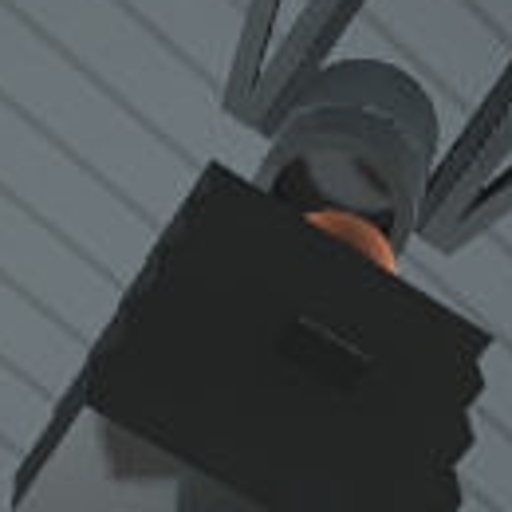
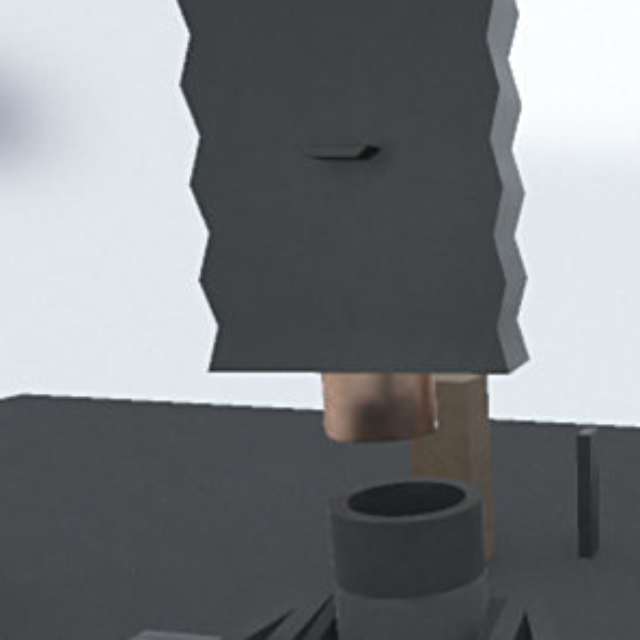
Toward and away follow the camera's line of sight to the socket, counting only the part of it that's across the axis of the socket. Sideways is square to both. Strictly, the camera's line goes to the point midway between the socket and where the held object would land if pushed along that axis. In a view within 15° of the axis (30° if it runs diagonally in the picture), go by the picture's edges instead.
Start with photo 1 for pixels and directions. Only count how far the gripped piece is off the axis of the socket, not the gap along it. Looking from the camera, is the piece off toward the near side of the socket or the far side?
Far side
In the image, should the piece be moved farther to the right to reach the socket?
No
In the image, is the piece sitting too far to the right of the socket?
Yes
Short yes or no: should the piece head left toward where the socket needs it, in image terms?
Yes
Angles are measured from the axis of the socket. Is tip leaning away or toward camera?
toward
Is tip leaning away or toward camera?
toward
